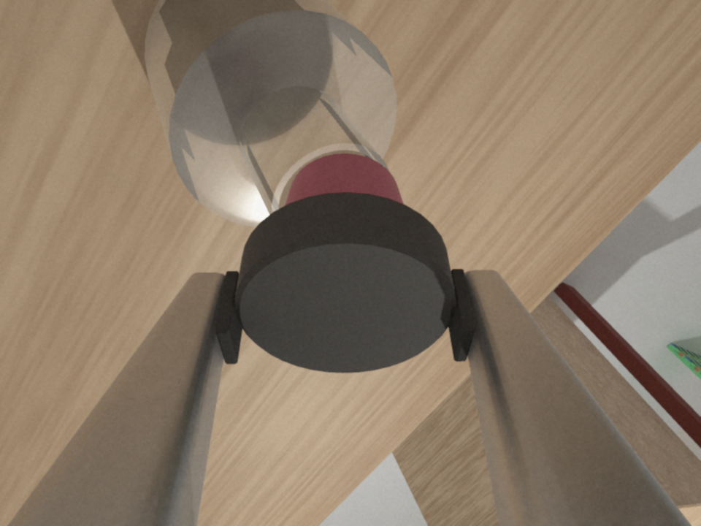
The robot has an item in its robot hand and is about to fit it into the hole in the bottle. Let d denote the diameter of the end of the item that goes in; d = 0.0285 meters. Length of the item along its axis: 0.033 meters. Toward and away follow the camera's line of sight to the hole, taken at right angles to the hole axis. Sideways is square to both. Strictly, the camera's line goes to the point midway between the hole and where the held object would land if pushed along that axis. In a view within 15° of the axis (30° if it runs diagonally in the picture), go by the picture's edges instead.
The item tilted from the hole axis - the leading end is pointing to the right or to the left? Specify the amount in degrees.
21° right
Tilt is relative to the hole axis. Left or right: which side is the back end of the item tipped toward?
Left
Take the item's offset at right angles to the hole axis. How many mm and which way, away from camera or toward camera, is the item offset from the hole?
11.4 mm toward the camera.
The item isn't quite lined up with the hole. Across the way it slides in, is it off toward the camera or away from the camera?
toward
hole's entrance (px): (333, 200)
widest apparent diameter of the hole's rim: 113 px
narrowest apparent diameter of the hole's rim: 86 px
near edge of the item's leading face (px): (320, 157)
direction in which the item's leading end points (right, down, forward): [-0.02, -0.73, 0.68]
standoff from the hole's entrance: 14.7 mm
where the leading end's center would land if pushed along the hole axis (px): (321, 164)
